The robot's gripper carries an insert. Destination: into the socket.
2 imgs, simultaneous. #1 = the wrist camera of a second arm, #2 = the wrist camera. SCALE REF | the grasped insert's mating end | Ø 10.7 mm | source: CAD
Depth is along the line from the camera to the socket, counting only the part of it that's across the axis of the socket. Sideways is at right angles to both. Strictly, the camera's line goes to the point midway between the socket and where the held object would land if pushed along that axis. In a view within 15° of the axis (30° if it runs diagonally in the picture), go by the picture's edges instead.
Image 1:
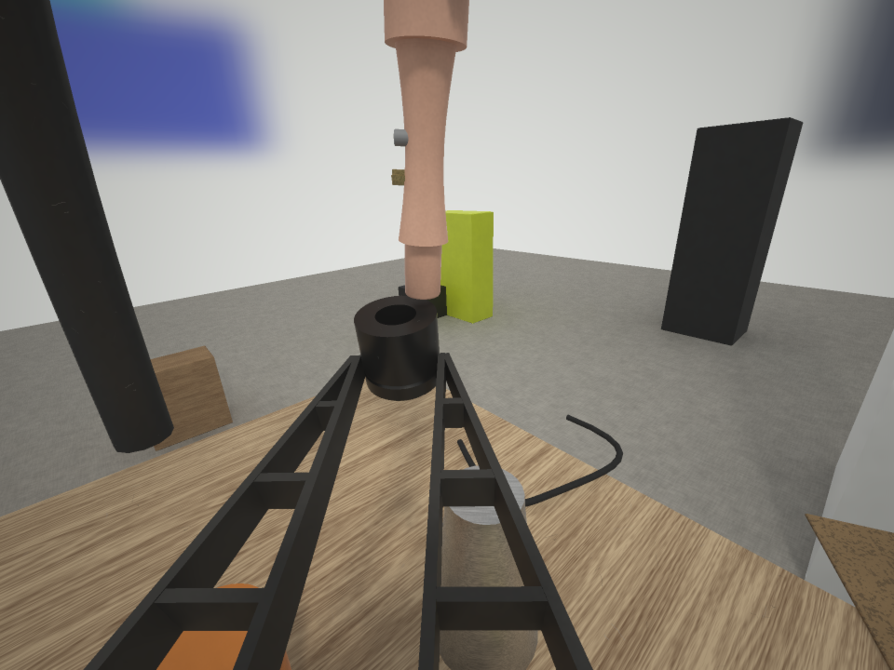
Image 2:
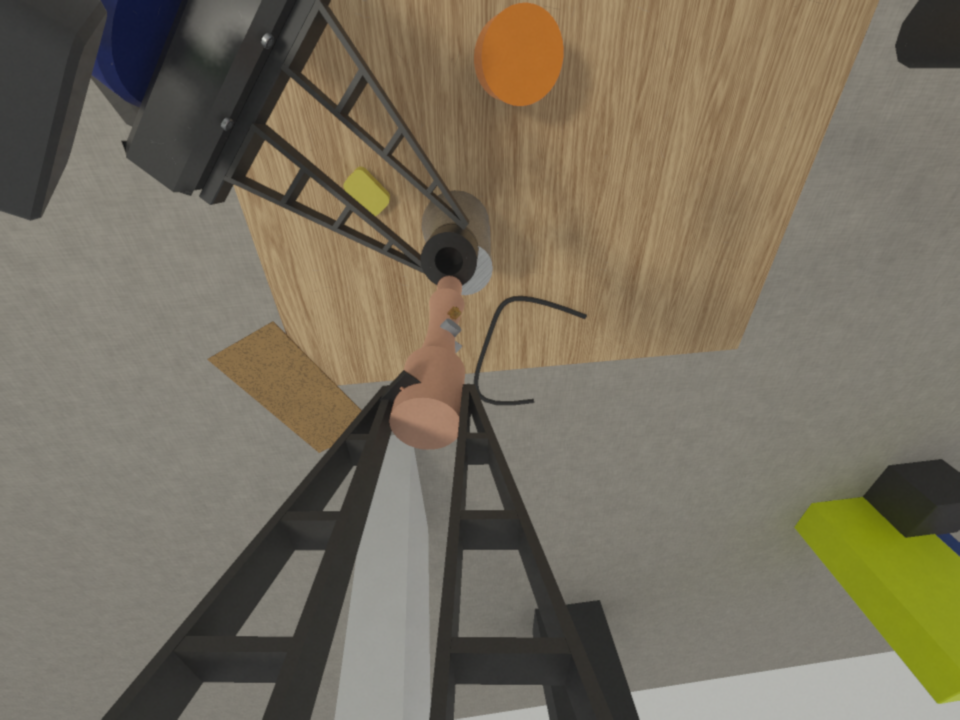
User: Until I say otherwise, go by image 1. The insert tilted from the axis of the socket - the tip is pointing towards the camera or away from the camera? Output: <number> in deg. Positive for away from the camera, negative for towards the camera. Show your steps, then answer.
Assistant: If it were straight, the insert would be seen about 64° from end-on
It's seen about 69° from end-on
Its rear end leans 69 - 64 = 5° away from the camera, so its tip points towards the camera
Answer: -5

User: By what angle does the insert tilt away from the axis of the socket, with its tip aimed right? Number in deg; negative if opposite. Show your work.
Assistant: Tip at (422, 293)
50 mm back along its center line: (425, 100)
If it were straight, that would be at (405, 100)
The difference has a component of 20.8 px right
At about 4.19 px/mm, that's 20.8 / 4.19 = 5.0 mm
Its rear end leans asin(5.0 / 50) = 6° that way, so its tip points left
Answer: -6

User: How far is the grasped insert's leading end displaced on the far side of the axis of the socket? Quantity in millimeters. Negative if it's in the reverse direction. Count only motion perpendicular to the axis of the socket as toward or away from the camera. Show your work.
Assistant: Image 1: tip at (422, 293), socket at (395, 314)
Image 2: tip at (449, 287), socket at (448, 261)
Let g be the gap along the axis, d the offset away from image 1's camera, and s the offset to the right in image 1
s ≈ 8.7 mm
In image 1 it looks 5.4 mm out along the axis: 0.88 g + 0.48 d - 0.02 s = 5.4
In image 2 it looks 4.4 mm across the axis (right is positive): 0.98 d - 0.17 s = 4.4
Solving: g = 3.1 mm, d = 6.0 mm
Answer: 6.0
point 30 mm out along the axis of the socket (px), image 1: (381, 210)
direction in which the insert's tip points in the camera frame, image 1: [-0.04, 0.89, 0.46]
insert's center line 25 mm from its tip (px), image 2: (444, 315)
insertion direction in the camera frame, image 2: [0.03, -0.47, 0.88]
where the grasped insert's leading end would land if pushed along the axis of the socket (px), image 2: (450, 285)
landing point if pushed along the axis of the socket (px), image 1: (423, 302)

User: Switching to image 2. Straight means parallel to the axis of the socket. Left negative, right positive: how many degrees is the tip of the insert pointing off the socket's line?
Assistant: -3°
